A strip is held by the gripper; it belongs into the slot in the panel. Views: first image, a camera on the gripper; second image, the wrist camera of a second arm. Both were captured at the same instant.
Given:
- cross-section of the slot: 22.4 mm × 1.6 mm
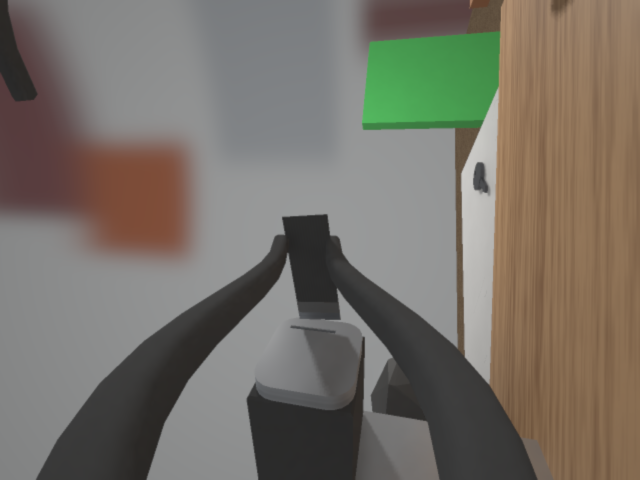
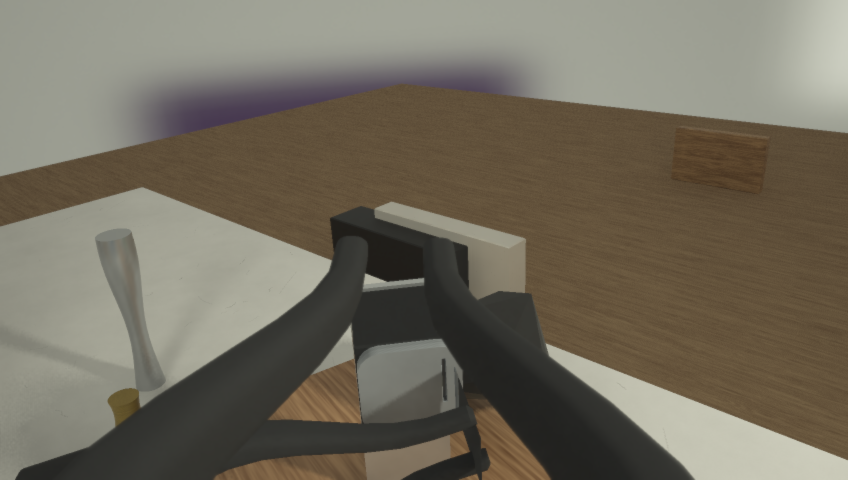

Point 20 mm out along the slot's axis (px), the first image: (311, 293)
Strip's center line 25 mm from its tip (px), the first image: (313, 274)

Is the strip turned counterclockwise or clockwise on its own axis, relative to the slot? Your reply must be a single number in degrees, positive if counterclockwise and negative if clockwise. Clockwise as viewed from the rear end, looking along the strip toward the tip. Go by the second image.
-1
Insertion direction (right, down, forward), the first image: [0.03, 0.94, 0.35]
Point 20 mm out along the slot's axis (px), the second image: (452, 408)
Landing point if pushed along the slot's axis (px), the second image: (454, 384)
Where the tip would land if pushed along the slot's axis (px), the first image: (320, 324)
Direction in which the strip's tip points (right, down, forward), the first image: [0.13, 0.93, 0.33]

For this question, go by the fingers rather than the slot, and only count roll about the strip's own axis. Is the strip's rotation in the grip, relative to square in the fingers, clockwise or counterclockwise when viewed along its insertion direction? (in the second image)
Clockwise

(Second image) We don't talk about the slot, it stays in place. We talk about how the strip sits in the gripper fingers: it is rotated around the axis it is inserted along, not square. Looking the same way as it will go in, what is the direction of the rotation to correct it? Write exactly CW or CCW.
CCW
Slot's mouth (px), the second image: (444, 380)
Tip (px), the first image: (320, 319)

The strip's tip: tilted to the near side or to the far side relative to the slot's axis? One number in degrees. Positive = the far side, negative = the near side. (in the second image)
6

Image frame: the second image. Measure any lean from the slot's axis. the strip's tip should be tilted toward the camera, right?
yes

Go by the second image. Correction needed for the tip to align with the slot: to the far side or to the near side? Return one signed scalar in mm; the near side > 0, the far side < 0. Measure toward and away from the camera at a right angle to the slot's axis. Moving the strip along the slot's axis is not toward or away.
3.5

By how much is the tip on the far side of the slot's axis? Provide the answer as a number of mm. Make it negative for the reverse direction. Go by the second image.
3.5
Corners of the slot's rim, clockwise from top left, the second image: (441, 359), (445, 358), (447, 401), (443, 401)
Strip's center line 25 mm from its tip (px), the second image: (466, 419)
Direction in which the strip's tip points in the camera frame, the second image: [-0.13, -0.29, 0.95]
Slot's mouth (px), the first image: (312, 329)
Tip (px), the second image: (455, 388)

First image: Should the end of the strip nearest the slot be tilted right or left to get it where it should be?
left

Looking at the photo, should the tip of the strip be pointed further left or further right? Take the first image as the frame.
It should be pointed further left.
